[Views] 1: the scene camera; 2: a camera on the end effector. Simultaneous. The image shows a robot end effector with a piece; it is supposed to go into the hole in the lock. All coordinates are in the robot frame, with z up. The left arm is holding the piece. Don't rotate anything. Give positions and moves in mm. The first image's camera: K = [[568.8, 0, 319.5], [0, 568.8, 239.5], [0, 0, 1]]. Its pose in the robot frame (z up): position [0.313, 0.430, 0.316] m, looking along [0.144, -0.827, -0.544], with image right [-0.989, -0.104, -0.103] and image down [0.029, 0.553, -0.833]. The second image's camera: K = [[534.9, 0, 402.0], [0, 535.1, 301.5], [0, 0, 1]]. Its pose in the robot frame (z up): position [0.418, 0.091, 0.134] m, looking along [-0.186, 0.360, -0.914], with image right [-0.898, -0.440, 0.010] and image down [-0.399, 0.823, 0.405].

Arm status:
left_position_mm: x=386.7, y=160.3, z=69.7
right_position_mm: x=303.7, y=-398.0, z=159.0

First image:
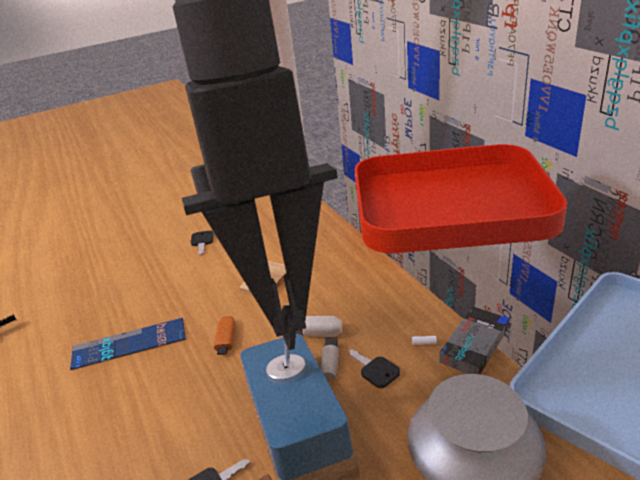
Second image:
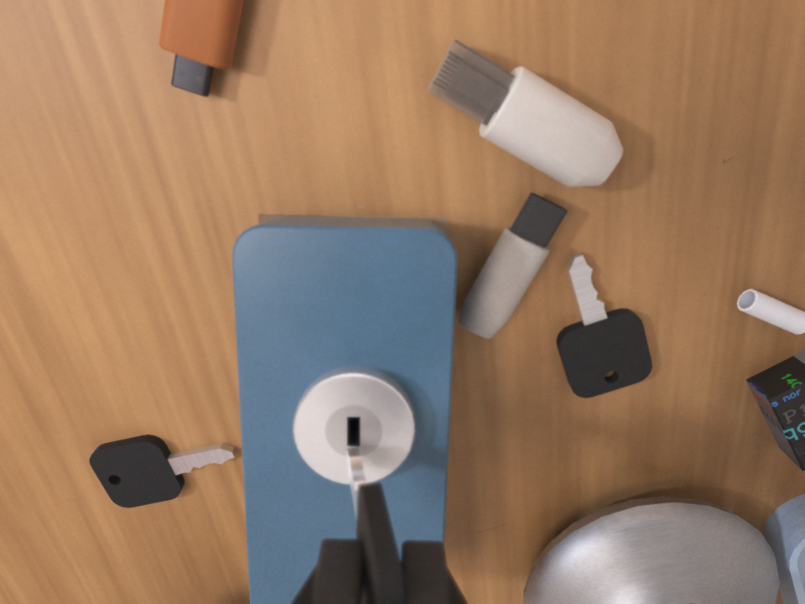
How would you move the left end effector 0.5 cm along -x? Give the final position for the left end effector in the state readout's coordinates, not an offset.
x=381.7, y=160.3, z=69.7
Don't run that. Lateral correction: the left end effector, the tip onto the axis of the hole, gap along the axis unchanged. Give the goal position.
x=388.1, y=157.1, z=69.1
